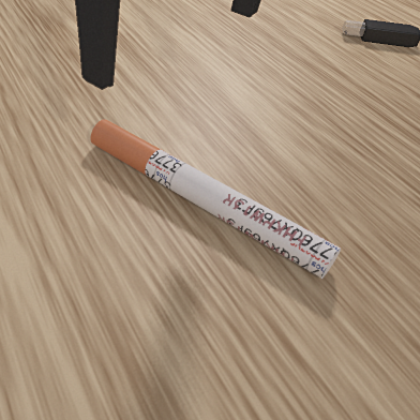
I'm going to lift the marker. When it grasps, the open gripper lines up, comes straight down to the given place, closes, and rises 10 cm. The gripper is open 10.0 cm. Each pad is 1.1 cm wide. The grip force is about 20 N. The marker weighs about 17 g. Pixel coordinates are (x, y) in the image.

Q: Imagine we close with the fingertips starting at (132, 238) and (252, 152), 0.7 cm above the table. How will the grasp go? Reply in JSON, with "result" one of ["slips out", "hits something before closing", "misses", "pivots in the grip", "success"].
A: {"result": "success"}
